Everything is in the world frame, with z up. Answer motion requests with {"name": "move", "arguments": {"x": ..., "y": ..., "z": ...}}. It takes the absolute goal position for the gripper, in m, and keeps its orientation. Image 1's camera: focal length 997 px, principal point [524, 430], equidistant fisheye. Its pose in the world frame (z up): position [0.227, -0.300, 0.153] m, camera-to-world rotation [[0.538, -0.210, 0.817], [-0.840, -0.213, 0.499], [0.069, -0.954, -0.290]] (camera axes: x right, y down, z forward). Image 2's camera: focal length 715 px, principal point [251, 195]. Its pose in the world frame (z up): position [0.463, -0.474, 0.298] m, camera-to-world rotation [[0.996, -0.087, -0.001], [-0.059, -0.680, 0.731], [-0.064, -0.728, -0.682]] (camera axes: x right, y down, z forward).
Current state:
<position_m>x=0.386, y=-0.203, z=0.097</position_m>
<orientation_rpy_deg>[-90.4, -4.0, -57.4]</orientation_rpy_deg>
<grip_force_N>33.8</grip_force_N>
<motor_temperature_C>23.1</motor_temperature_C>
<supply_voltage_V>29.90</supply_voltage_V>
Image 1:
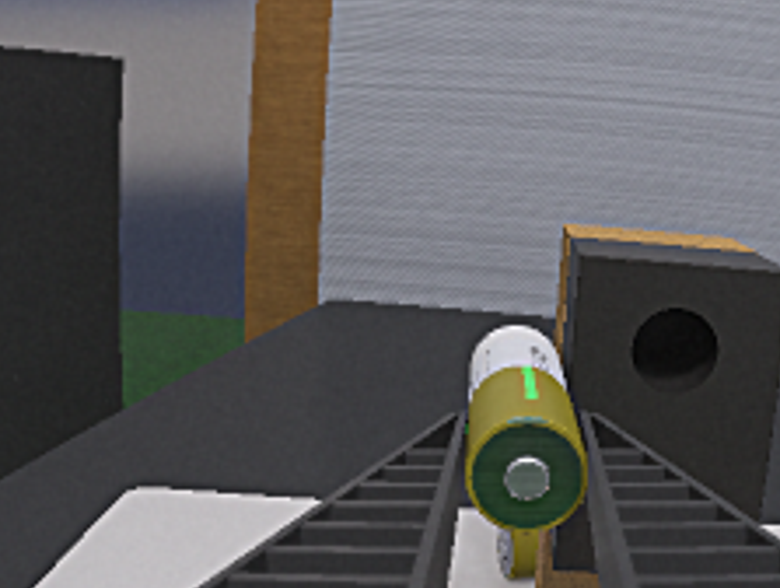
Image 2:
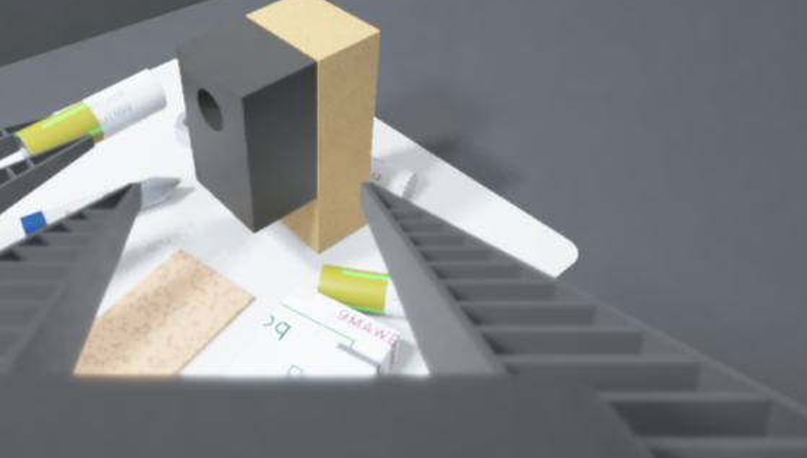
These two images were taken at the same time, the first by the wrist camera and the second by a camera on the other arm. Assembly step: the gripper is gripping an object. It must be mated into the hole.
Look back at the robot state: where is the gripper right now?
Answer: x=0.386, y=-0.203, z=0.097

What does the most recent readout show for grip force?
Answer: 33.8 N

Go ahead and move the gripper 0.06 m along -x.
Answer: {"name": "move", "arguments": {"x": 0.326, "y": -0.203, "z": 0.097}}
